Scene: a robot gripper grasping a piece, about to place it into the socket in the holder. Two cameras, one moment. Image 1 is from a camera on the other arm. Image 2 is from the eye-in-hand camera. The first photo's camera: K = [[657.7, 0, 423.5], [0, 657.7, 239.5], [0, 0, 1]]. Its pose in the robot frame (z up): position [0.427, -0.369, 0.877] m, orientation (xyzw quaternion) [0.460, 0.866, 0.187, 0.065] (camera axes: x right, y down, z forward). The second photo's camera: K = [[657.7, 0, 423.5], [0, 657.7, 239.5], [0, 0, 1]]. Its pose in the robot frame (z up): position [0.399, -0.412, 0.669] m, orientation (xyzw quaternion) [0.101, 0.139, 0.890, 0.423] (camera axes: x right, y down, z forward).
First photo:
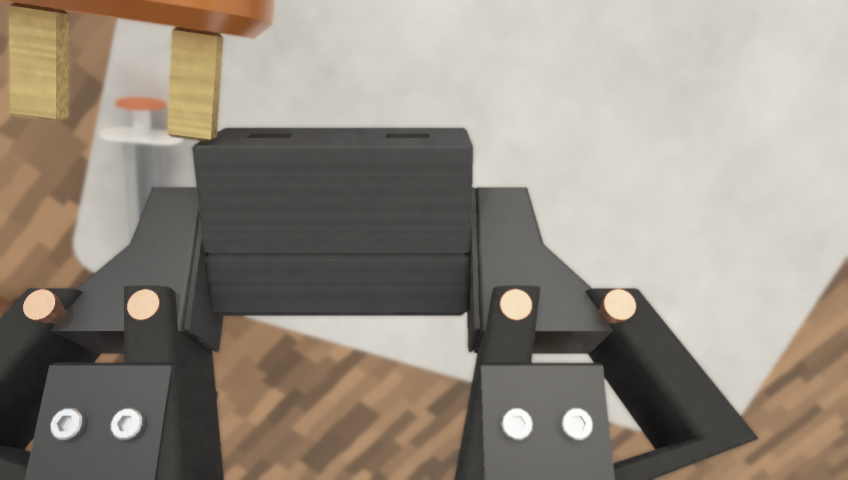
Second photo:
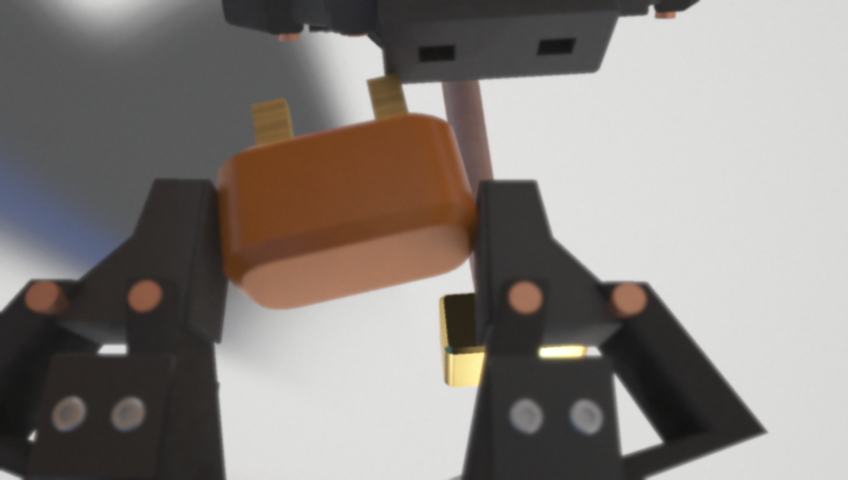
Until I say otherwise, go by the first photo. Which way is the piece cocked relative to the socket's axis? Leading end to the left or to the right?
left
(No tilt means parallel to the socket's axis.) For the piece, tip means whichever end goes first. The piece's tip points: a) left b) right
a
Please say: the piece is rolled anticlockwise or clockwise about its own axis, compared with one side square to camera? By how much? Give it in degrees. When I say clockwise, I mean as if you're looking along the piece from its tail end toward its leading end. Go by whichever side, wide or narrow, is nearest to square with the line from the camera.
clockwise, 20°
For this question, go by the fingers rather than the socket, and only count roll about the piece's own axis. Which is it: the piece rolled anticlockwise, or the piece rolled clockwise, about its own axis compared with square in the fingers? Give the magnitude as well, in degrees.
anticlockwise, 4°
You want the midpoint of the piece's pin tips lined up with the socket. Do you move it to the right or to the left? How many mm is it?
right, 32.8 mm
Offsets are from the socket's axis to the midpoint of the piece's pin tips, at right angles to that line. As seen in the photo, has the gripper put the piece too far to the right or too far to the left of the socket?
It has put it too far to the left.
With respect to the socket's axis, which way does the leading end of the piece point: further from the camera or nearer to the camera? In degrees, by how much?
nearer, 2°
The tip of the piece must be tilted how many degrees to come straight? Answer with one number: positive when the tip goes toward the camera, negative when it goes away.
-2°
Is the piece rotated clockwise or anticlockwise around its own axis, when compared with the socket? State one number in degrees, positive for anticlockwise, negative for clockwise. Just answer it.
4
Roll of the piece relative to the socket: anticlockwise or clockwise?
anticlockwise
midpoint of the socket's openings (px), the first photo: (339,135)
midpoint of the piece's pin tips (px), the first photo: (117,128)
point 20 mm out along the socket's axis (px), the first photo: (333,3)
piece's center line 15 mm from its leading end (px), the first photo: (119,23)
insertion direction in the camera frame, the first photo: [0.00, 0.95, 0.32]
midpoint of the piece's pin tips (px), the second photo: (327,93)
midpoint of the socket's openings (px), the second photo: (496,50)
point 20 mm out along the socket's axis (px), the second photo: (509,143)
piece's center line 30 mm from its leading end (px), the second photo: (351,227)
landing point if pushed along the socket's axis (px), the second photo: (327,84)
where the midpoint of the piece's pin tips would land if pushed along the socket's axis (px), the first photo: (119,143)
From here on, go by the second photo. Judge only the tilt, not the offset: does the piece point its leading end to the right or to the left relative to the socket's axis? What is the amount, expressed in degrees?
left, 8°
